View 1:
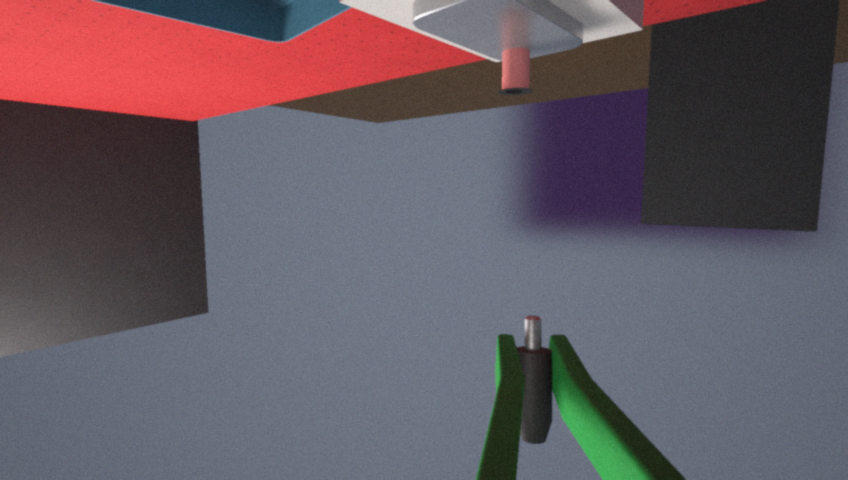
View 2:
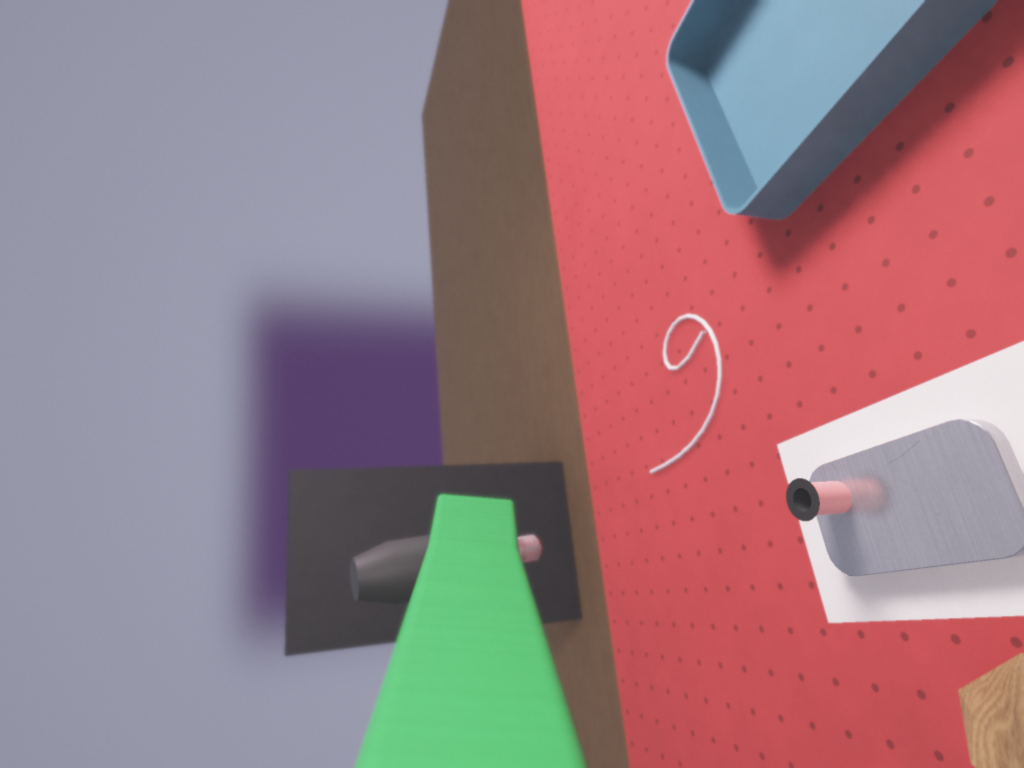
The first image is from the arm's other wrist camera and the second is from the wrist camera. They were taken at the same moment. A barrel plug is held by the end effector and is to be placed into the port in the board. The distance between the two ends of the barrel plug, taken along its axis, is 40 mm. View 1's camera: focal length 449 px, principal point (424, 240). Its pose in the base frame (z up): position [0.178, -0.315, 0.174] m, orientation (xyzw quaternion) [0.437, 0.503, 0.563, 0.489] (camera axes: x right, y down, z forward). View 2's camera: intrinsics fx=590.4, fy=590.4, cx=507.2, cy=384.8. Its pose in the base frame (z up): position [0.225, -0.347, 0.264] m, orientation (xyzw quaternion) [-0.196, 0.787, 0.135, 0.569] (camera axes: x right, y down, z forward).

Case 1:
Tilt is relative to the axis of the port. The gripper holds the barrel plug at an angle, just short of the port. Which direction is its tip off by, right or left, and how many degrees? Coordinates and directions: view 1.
Left, 2 degrees

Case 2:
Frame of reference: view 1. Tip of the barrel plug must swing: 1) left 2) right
2

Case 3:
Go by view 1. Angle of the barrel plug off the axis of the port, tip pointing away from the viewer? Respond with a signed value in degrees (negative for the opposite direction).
8

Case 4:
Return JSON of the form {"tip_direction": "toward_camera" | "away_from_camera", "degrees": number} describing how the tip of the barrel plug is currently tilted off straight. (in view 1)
{"tip_direction": "away_from_camera", "degrees": 8}

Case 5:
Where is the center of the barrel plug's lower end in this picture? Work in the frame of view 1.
(533, 316)

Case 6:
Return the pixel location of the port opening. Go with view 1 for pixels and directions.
(515, 91)

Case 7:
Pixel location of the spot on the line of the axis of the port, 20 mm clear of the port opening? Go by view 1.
(514, 155)

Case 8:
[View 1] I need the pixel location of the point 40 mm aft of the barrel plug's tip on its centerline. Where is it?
(533, 438)

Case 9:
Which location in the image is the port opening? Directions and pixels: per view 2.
(802, 499)

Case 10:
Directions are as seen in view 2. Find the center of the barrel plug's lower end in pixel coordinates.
(537, 546)

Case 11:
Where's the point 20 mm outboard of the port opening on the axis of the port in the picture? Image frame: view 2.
(738, 503)

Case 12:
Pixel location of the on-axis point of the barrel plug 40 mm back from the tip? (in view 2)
(355, 579)

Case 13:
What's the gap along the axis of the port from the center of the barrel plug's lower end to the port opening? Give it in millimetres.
72.7 mm

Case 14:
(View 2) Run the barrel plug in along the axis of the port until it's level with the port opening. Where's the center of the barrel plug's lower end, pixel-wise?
(797, 525)

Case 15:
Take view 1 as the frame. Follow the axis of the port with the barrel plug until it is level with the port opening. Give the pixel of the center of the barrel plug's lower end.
(539, 90)

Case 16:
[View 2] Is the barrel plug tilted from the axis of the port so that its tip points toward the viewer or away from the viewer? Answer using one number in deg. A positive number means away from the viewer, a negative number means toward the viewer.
7

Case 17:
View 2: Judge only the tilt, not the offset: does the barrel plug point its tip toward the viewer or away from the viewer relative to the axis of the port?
away
